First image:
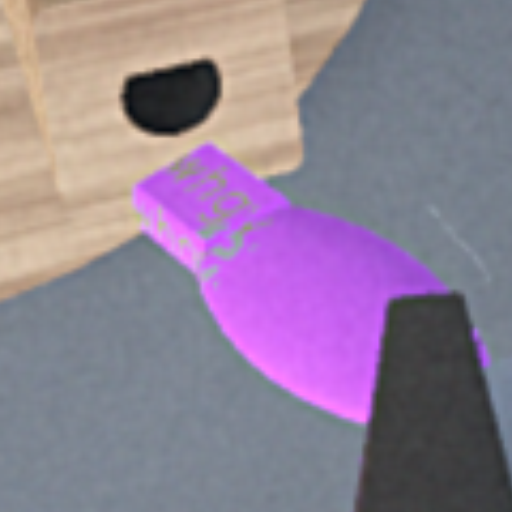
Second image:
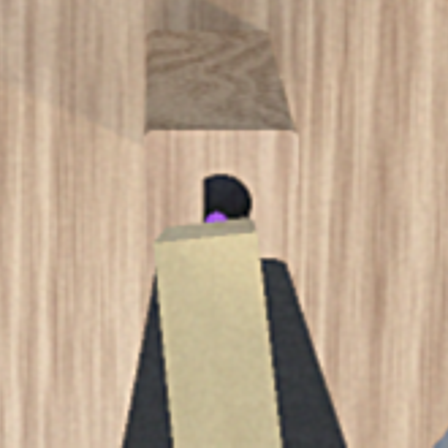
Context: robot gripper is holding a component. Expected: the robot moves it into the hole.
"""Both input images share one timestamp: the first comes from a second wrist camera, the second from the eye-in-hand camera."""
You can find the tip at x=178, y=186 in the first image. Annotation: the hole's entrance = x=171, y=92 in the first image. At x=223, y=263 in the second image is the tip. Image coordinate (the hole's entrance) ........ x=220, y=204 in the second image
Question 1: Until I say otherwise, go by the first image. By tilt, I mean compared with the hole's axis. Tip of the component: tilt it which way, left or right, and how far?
20° to the right

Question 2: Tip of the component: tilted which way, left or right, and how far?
20° to the left

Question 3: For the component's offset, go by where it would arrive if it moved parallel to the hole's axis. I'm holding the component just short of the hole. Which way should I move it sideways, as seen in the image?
Right.

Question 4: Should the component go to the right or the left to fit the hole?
It should go to the right.

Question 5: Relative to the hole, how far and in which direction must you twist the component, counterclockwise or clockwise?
Twist it 6° clockwise.

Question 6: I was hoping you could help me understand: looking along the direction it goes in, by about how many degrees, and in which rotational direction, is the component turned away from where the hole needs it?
6° counterclockwise
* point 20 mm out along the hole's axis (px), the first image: x=234, y=251
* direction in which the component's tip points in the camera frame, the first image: [-0.56, -0.22, 0.80]
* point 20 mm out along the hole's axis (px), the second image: x=228, y=277
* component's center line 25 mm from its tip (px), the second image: x=221, y=283
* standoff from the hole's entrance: 12 mm
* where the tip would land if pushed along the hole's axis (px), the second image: x=218, y=220
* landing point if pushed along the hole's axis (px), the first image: x=144, y=96

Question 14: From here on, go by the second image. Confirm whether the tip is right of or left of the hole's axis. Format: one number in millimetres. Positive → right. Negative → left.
0
